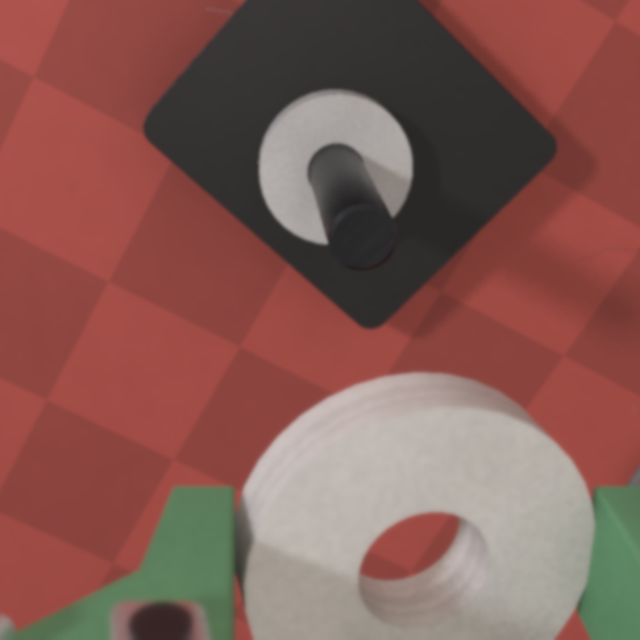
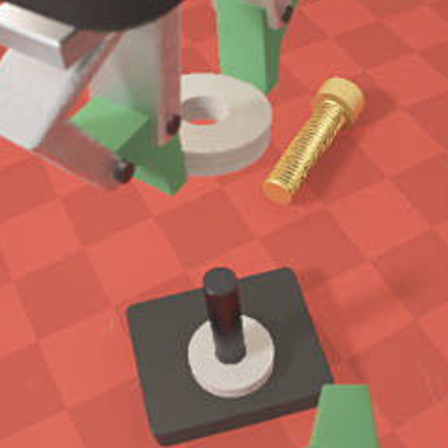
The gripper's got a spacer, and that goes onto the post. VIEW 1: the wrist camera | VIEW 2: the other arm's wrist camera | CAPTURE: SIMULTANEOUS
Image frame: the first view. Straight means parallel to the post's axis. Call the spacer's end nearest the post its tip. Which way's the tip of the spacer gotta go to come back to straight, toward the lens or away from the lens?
Away
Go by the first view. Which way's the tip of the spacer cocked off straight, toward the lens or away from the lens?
Toward
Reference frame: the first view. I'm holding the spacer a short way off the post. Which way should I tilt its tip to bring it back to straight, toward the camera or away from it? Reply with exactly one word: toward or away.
away
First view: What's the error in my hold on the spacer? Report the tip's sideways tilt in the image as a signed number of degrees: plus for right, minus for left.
-9.0°
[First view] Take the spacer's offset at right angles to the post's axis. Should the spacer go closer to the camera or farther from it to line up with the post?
Closer
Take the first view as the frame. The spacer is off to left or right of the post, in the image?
Left
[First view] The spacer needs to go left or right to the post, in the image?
Right
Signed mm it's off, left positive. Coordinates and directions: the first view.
7 mm
